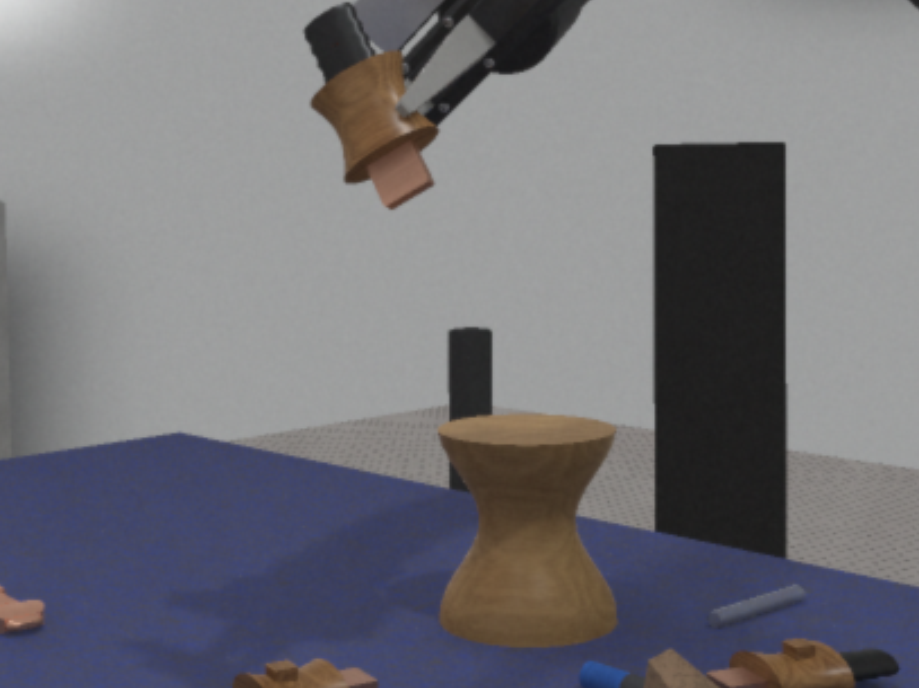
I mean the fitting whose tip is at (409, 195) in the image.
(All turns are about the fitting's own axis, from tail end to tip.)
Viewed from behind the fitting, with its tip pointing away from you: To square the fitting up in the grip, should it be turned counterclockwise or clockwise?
clockwise
